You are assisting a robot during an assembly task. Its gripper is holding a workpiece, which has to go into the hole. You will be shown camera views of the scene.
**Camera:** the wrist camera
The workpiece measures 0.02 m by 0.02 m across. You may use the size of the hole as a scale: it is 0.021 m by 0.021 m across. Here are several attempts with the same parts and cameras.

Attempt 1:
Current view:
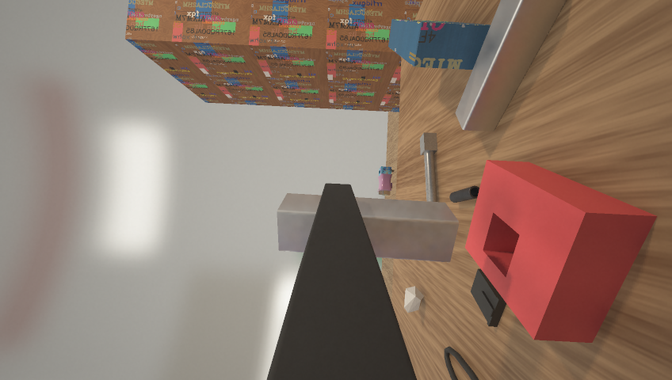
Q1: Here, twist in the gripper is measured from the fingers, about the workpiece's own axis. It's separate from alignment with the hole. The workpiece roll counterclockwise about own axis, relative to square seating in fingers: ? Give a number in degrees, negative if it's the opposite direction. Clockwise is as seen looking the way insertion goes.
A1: +5
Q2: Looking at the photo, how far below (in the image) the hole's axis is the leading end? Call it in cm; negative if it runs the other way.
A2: -0.42
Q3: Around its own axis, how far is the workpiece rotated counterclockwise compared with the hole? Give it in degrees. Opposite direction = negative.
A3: -1
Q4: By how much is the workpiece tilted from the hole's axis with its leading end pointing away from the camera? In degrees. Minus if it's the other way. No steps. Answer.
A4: -2
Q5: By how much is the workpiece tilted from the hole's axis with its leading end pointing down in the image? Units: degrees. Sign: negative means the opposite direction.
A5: +1
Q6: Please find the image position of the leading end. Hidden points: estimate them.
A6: (446, 231)
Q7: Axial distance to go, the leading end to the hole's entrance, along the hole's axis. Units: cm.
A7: 2.47 cm

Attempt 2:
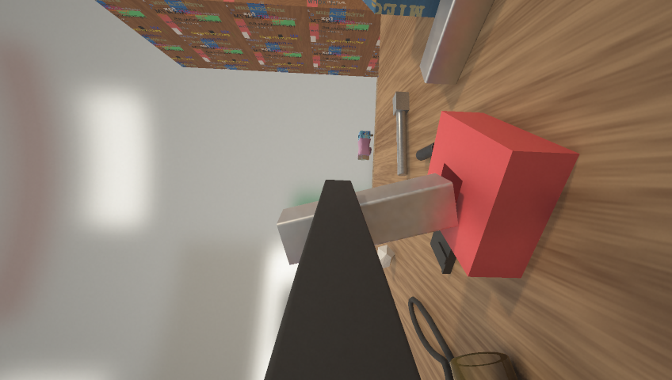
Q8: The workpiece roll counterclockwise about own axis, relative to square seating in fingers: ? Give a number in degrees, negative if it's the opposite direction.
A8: +12
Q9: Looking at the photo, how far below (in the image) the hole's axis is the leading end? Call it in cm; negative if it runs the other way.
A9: +0.30
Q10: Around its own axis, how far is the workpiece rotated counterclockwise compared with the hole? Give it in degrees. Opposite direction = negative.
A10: +12
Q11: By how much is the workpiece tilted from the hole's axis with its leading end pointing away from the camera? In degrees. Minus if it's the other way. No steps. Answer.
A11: -4
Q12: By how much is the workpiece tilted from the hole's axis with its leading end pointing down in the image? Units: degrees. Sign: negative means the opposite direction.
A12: -16
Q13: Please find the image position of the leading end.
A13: (445, 198)
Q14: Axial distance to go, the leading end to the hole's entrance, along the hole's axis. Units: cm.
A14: 0.30 cm

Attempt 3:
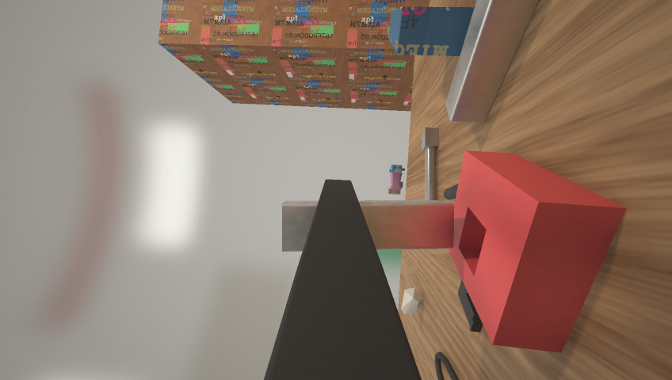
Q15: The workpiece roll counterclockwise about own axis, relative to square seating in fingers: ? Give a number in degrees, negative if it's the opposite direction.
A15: +26
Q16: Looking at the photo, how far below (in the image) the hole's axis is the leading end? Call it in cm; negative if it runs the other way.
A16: -0.63
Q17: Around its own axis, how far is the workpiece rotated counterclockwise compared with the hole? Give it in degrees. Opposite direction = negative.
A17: +20
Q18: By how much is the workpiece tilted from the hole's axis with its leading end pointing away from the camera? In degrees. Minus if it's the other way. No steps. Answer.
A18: +11
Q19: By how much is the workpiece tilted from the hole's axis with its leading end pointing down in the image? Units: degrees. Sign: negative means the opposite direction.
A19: -5
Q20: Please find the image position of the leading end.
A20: (442, 222)
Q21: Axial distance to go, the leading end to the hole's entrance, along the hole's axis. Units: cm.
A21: 0.78 cm

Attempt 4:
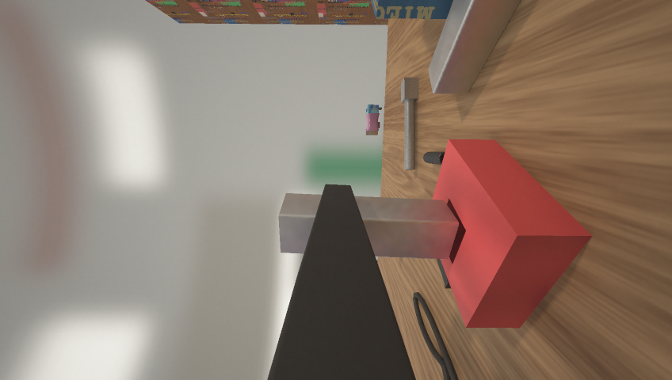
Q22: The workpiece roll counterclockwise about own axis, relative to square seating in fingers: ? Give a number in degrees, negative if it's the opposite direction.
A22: -1
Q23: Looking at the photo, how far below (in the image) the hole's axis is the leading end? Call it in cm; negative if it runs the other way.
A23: -0.09
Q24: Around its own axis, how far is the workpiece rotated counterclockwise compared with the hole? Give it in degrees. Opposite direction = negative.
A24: +9
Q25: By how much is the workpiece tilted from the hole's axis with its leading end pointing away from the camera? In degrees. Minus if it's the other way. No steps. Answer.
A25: +2
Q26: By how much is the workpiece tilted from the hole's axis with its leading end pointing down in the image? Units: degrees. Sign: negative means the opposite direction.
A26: +2
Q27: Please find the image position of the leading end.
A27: (445, 228)
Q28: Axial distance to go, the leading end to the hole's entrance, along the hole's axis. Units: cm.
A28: 0.18 cm

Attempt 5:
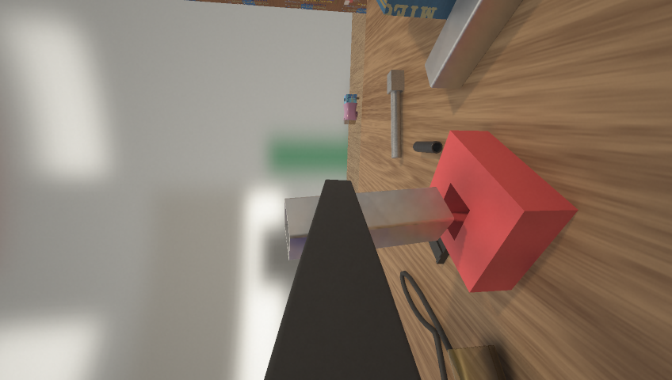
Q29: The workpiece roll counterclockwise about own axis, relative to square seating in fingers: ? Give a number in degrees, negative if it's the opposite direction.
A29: -23
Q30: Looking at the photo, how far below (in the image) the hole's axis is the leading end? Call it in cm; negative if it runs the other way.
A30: +0.11
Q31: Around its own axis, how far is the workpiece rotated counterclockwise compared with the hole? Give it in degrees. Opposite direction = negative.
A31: -11
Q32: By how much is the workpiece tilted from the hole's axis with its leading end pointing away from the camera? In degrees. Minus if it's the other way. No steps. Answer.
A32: +7
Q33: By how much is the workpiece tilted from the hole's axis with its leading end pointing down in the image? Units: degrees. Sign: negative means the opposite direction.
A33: -4
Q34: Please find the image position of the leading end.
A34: (436, 213)
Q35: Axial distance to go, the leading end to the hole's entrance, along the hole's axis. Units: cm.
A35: 1.03 cm

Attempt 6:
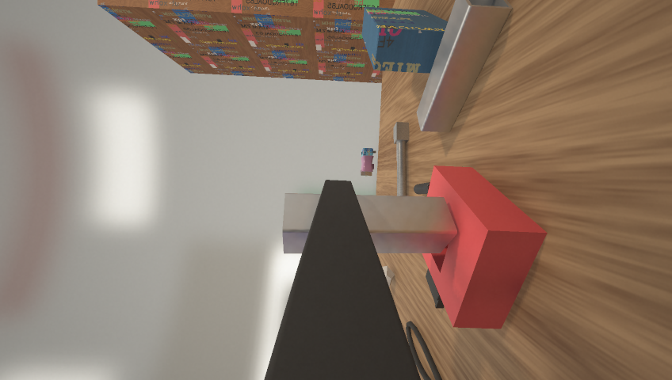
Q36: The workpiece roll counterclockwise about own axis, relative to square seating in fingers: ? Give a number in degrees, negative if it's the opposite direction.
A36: -23
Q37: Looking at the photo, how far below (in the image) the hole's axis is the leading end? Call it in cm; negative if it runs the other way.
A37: -0.86
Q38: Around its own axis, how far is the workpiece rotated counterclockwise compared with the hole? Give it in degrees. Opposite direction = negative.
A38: -23
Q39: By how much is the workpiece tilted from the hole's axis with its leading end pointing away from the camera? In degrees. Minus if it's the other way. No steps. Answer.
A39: +6
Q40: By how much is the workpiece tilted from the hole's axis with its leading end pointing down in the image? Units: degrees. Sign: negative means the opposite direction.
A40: -2
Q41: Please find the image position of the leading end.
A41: (441, 225)
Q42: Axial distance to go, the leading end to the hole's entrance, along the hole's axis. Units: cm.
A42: 0.29 cm

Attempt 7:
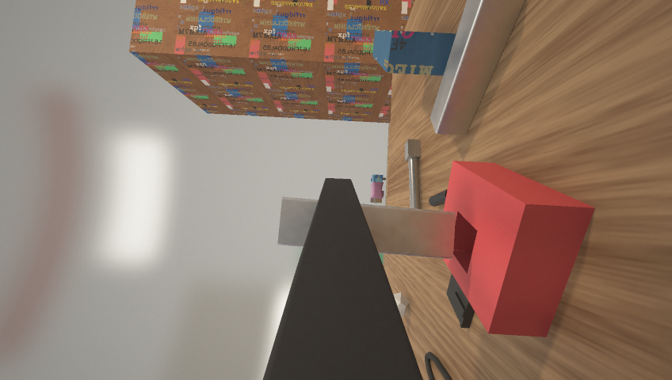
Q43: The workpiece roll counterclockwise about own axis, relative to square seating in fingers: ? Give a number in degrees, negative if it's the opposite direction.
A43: +30
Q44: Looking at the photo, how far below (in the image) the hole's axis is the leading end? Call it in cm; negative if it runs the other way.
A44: -0.29
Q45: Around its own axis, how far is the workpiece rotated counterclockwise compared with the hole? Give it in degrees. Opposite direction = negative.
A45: +22
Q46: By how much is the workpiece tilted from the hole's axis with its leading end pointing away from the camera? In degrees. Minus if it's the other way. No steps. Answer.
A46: +3
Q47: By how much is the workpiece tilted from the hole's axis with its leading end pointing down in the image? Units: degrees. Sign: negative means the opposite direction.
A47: +2
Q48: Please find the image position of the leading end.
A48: (444, 233)
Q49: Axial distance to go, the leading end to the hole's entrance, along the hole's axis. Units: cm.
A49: 0.88 cm

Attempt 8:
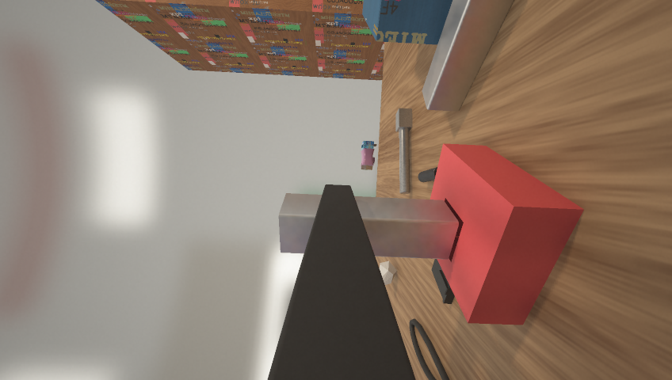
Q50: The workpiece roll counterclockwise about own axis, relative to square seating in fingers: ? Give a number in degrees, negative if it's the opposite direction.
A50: 0
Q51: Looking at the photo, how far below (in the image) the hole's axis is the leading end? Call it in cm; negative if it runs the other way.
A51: 0.00
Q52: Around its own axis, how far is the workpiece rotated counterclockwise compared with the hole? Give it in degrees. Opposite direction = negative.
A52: 0
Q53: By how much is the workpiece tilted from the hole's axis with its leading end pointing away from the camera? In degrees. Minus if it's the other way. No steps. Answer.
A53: 0
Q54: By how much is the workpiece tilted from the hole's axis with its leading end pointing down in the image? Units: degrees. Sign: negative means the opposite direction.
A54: 0
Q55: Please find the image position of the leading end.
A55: (445, 228)
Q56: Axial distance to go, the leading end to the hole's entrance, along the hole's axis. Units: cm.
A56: 0.14 cm
